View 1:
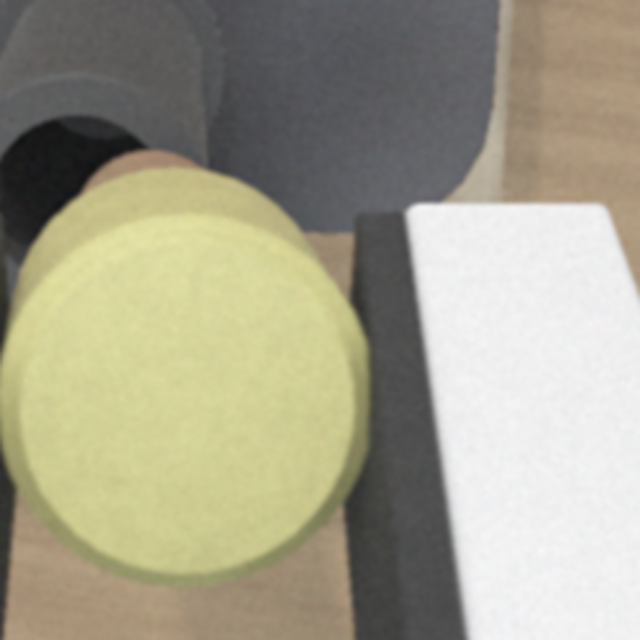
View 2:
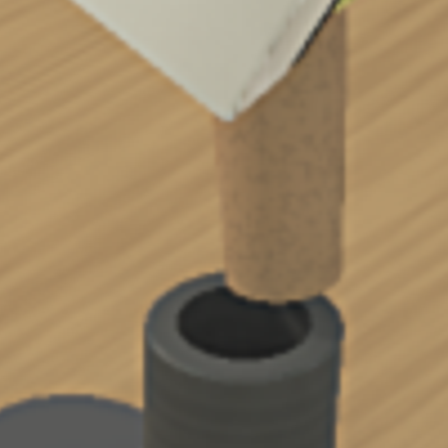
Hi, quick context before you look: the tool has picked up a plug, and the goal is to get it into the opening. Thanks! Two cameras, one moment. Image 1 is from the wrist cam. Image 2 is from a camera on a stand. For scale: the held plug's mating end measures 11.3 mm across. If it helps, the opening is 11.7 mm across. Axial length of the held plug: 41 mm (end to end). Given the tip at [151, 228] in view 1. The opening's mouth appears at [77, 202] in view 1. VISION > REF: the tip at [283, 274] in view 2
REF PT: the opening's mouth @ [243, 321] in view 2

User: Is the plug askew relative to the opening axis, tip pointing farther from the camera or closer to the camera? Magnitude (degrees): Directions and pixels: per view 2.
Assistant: 5.7° closer
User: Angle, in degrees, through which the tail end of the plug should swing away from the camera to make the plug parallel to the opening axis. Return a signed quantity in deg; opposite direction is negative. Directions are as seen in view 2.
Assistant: -5.7
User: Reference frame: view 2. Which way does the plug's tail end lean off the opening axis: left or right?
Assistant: Left
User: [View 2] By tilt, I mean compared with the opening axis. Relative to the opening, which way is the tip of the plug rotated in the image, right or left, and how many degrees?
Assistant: Right, 4.4 degrees
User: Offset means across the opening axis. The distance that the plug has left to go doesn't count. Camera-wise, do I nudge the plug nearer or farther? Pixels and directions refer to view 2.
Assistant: nearer
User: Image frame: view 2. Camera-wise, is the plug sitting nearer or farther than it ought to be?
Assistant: farther
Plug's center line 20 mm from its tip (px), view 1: [165, 297]
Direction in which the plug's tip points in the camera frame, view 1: [-0.05, -0.04, 1.00]
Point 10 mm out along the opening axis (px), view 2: [248, 224]
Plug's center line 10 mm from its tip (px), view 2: [280, 170]
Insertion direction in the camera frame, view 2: [0.11, 0.76, 0.64]
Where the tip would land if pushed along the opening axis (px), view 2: [282, 298]
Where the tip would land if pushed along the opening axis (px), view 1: [152, 217]
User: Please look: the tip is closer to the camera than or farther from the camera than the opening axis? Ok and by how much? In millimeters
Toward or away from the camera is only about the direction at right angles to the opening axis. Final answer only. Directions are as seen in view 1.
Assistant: 0.4 mm farther
